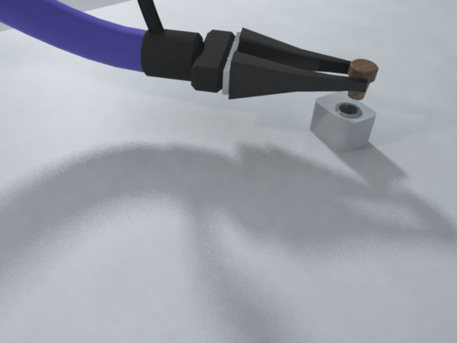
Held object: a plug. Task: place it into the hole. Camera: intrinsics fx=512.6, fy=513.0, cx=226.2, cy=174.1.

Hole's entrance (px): (348, 109)
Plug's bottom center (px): (355, 95)

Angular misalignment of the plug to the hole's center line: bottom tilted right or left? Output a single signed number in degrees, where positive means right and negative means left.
-1.1
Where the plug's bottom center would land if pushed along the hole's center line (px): (351, 109)
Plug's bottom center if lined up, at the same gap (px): (352, 95)
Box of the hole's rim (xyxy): [338, 104, 357, 114]
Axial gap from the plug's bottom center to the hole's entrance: 15.9 mm
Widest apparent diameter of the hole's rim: 19 px
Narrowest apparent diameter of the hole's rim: 10 px
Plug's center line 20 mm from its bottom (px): (361, 77)

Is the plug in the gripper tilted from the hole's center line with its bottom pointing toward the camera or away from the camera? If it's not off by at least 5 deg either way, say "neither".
neither
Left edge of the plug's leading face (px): (347, 93)

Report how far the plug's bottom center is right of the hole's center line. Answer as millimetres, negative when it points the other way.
3.4
